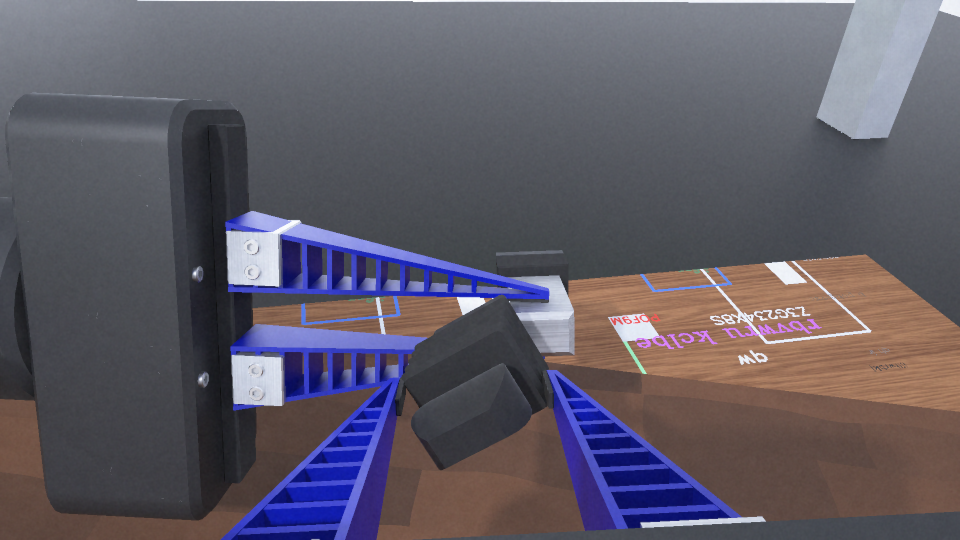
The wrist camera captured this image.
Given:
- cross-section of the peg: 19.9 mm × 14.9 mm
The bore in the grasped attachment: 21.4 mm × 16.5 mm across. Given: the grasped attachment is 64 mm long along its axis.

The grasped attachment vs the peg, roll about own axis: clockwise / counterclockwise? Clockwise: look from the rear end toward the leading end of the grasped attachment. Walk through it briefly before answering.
Across its leading end, its midline runs from (449, 359) to (520, 320)
Matched to the peg, that would run from (443, 340) to (526, 339)
So it's rolled about 29° counterclockwise
Answer: Counterclockwise
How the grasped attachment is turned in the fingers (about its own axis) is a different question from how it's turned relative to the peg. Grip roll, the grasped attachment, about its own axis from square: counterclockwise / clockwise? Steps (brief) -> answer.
Across its leading end, its midline runs from (449, 359) to (520, 320)
Square in the fingers, that would run from (443, 340) to (526, 339)
So it's rolled about 29° counterclockwise
Answer: Counterclockwise
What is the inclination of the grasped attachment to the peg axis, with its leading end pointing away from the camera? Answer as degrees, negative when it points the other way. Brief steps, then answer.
Leading end at (484, 340)
50 mm back along its center line: (472, 410)
If it were straight, that would be at (483, 407)
The difference has a component of 2.4 px away from the camera
At about 3.81 px/mm, that's 2.4 / 3.81 = 0.6 mm
Its rear end leans asin(0.6 / 50) = 1° that way, so its leading end points toward the camera
Answer: -1
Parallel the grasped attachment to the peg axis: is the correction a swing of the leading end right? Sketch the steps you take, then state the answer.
Leading end at (484, 340)
50 mm back along its center line: (472, 410)
If it were straight, that would be at (483, 407)
The difference has a component of 11.7 px left
At about 4.09 px/mm, that's 11.7 / 4.09 = 2.9 mm
Its rear end leans asin(2.9 / 50) = 3° that way, so its leading end points right
Answer: No
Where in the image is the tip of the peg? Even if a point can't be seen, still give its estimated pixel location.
(543, 336)
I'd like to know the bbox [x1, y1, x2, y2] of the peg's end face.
[518, 319, 569, 353]
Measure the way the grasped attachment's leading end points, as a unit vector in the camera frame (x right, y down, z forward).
[0.07, -0.25, 0.97]
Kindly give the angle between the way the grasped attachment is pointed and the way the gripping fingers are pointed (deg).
6
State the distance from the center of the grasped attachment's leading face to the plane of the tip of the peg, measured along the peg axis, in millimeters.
1.0
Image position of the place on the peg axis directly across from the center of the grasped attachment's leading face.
(543, 337)
